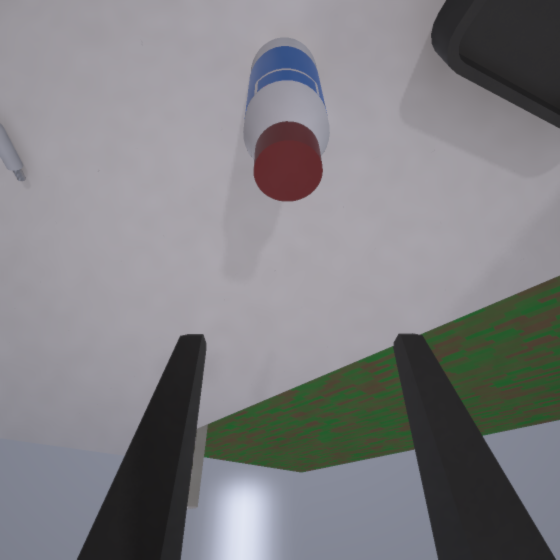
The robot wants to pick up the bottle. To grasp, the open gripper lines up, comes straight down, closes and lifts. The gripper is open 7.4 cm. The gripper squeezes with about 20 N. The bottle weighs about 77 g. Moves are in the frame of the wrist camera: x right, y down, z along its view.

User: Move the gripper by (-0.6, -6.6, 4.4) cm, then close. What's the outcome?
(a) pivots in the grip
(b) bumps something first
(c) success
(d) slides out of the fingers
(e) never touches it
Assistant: e
